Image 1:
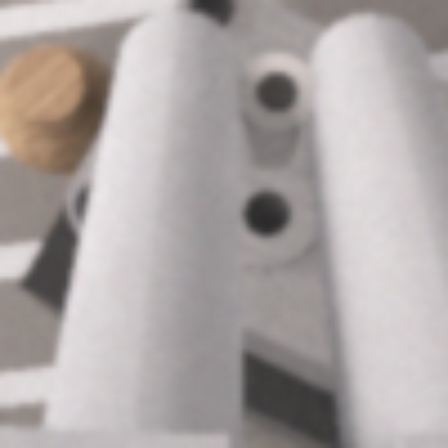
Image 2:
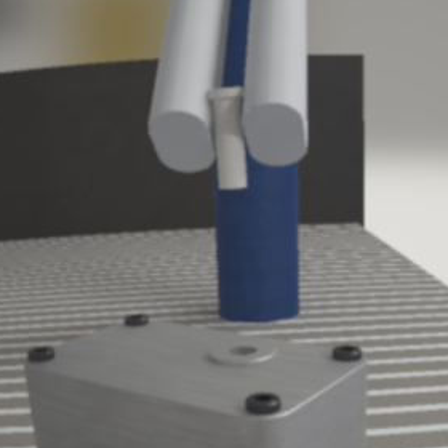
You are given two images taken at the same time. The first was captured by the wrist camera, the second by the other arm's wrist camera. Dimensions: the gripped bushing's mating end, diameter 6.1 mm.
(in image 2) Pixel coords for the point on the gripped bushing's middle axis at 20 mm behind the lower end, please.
[227, 97]
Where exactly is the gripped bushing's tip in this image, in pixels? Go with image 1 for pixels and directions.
[270, 145]
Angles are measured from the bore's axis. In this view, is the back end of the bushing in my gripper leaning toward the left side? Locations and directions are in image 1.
No
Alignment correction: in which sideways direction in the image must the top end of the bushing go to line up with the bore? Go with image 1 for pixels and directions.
Left
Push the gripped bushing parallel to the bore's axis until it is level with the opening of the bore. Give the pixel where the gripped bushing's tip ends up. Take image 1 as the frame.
[271, 211]
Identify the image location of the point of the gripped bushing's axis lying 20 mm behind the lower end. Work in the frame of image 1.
[276, 97]
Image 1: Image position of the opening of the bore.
[266, 213]
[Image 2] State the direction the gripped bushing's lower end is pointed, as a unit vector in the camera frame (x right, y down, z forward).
[0.05, 0.95, 0.30]
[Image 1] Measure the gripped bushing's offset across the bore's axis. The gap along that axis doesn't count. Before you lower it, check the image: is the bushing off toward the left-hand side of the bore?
No
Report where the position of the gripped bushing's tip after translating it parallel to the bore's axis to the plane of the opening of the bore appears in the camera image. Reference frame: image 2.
[239, 350]
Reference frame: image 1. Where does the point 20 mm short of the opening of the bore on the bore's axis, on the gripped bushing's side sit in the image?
[265, 182]
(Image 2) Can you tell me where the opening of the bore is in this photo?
[242, 350]
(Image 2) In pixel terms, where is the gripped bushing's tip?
[233, 187]
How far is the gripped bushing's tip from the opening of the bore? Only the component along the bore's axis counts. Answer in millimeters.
38 mm
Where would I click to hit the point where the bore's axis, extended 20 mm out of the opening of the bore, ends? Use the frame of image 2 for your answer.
[239, 265]
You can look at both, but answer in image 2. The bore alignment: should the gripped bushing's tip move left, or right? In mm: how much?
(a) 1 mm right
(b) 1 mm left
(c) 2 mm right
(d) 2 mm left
a
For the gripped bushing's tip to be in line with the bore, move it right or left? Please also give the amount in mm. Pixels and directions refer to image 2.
Right, 1 mm
